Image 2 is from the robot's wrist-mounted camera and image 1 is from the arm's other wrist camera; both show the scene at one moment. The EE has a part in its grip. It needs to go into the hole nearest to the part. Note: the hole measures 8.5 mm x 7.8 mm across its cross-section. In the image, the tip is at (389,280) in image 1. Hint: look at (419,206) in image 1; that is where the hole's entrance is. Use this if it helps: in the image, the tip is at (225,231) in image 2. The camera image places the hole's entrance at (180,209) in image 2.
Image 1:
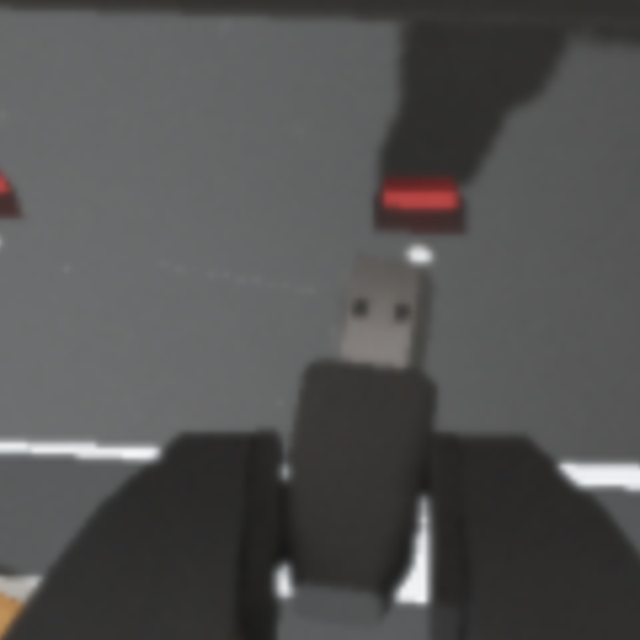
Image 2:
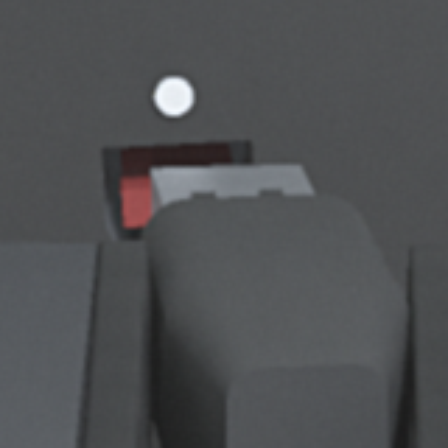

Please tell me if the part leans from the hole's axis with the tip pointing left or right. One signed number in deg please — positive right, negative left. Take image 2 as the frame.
-4

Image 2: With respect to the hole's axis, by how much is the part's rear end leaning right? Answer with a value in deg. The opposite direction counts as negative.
+4

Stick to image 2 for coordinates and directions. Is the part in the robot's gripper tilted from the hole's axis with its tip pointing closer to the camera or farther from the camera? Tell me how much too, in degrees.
1 degree farther

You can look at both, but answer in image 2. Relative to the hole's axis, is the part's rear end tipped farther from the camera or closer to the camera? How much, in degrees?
1 degree closer

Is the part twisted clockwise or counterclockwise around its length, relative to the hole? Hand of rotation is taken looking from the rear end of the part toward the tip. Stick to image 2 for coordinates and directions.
Clockwise

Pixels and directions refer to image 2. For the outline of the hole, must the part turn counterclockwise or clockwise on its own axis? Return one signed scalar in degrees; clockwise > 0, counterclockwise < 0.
-3

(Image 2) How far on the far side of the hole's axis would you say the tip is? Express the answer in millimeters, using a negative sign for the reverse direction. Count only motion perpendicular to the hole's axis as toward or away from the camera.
-1.0

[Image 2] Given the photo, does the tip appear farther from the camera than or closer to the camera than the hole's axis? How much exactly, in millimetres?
1.0 mm closer

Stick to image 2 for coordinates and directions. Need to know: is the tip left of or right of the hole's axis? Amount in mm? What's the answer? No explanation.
2.3 mm right

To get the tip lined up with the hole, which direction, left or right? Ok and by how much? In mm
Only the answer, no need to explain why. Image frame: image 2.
2.3 mm left
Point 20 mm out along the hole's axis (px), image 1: (406,394)
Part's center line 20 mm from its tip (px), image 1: (357,478)
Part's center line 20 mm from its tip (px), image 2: (273,353)
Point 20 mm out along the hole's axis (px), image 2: (192,335)
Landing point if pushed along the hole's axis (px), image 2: (219,188)
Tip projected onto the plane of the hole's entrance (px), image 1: (394,213)

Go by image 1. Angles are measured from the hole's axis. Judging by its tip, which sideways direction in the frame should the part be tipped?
Left

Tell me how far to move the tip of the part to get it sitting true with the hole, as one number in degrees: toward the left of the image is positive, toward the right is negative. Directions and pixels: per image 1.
4°

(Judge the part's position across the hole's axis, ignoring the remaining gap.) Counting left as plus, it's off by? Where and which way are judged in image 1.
2.2 mm

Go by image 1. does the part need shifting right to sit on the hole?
yes
